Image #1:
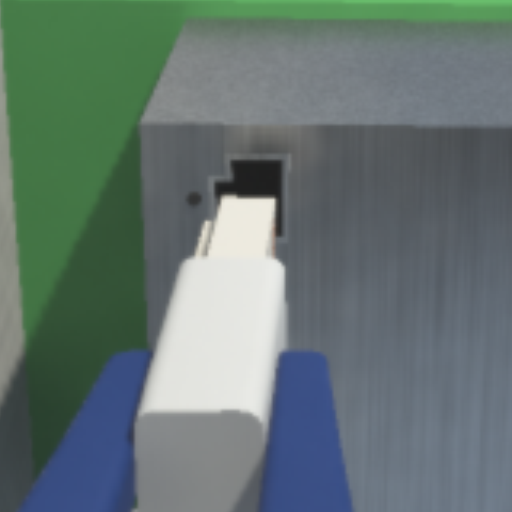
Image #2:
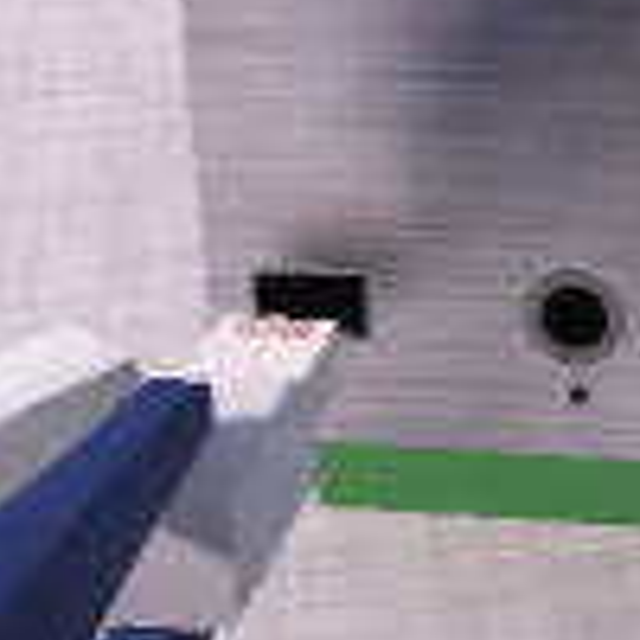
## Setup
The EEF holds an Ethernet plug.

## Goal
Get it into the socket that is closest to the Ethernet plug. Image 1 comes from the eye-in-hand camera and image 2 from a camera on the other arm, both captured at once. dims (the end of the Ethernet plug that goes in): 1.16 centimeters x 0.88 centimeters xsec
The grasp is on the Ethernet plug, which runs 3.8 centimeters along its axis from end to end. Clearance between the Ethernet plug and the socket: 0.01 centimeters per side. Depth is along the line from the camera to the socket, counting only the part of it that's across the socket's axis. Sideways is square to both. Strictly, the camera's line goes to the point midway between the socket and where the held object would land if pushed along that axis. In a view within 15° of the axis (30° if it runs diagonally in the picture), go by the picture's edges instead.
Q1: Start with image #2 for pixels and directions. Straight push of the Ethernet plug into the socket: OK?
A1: Yes. It's lined up and straight, so guide it straight in.
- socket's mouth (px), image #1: [257, 198]
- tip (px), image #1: [249, 236]
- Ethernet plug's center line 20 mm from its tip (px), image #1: [227, 346]
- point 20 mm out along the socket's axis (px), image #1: [238, 293]
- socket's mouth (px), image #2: [310, 304]
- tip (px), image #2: [283, 347]
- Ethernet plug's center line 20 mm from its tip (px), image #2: [217, 455]
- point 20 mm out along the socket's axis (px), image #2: [246, 406]
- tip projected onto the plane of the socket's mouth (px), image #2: [310, 304]
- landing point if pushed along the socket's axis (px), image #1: [257, 198]
